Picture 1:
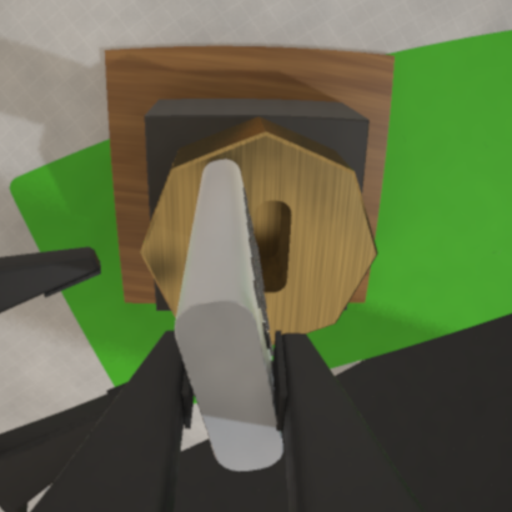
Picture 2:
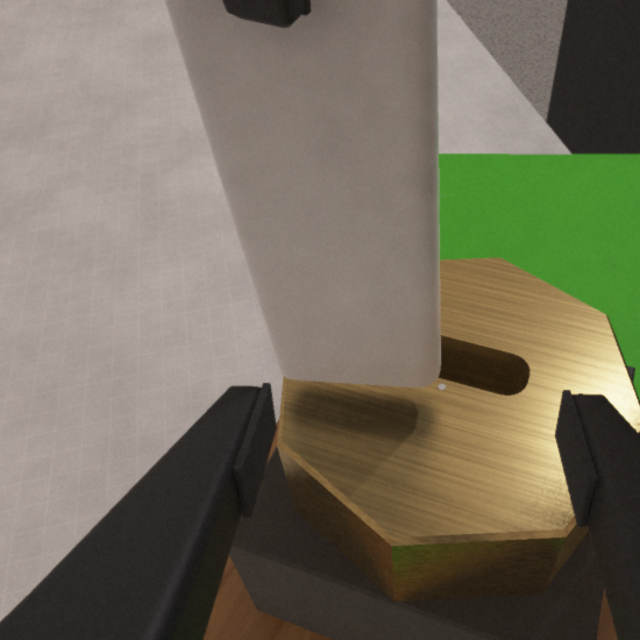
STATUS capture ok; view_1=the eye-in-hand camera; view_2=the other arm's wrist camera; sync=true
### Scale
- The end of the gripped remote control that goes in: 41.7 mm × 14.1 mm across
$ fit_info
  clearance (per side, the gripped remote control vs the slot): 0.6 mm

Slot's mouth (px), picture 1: (271, 248)
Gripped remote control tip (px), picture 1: (230, 212)
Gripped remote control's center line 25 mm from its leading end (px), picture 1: (230, 235)
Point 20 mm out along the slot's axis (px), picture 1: (276, 270)
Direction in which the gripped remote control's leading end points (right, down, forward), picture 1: [0.01, -0.46, 0.89]
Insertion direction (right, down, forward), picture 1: [0.00, -0.50, 0.87]
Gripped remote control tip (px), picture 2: (359, 362)
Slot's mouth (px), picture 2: (452, 359)
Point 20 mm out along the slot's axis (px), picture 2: (457, 309)
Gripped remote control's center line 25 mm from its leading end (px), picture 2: (347, 292)
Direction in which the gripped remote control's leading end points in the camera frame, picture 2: [0.06, 0.67, 0.74]
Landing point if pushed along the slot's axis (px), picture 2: (361, 388)
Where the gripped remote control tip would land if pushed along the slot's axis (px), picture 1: (229, 202)
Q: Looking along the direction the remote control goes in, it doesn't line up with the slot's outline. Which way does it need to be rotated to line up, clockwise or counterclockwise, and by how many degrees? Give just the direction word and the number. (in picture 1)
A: clockwise 13
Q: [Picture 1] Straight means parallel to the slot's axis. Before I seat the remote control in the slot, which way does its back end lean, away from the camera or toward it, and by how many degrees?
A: Toward the camera, by 3 degrees.
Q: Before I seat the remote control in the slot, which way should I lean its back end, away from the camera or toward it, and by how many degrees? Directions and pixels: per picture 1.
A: Away from the camera, by 3 degrees.
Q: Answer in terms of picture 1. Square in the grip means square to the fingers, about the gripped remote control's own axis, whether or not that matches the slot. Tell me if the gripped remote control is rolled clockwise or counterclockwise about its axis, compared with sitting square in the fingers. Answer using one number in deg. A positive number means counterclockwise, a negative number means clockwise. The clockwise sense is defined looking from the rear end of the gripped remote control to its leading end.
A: 13
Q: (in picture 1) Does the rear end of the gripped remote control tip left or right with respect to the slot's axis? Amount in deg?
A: 0 degrees
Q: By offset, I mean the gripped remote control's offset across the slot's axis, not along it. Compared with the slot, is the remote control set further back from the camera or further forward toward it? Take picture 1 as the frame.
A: Further forward
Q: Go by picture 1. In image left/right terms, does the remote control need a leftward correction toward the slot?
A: No
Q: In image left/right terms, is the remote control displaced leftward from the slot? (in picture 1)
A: Yes
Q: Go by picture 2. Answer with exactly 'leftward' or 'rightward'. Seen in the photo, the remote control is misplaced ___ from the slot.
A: leftward
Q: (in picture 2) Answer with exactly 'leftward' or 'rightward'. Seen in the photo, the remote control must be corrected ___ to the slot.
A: rightward
